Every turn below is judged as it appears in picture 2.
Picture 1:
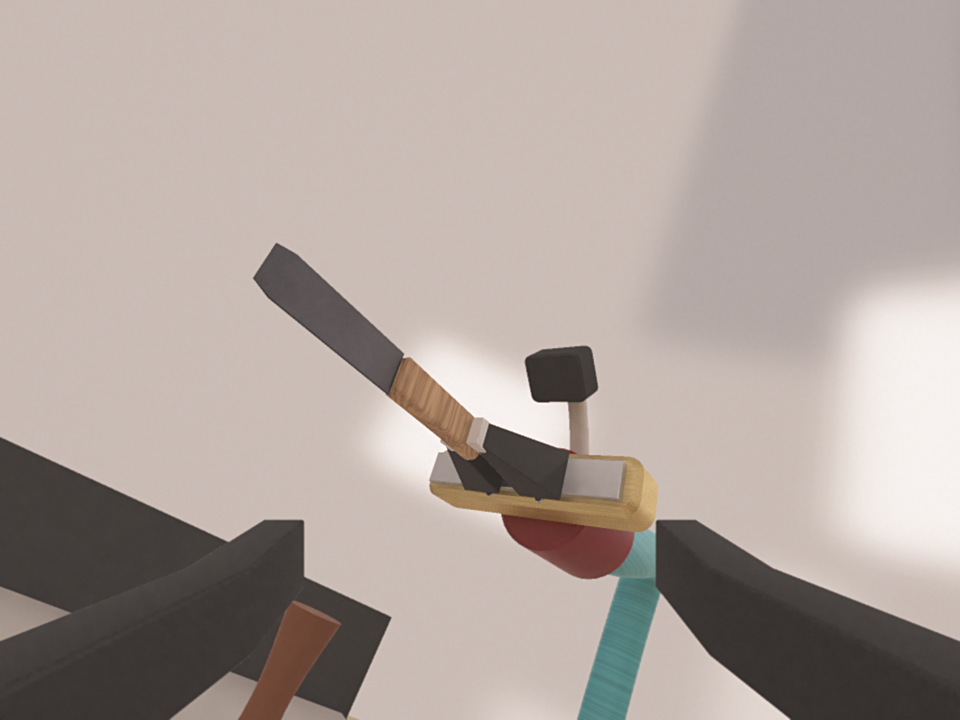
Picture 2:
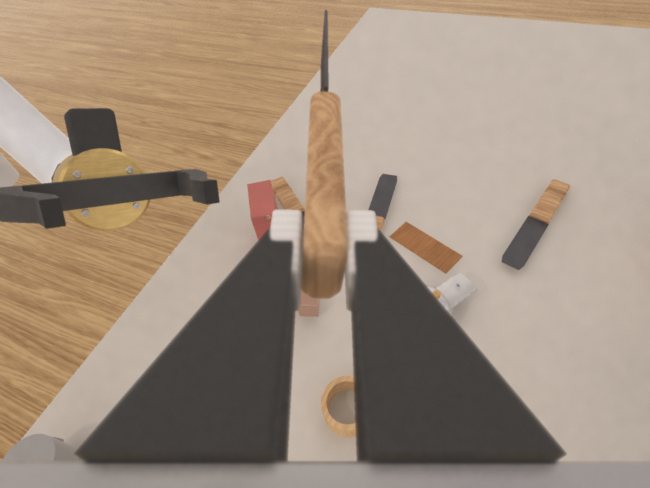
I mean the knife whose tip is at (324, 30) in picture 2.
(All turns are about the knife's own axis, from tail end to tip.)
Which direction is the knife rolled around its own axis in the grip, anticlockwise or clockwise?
clockwise
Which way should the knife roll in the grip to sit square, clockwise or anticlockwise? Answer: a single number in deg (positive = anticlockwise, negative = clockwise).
4
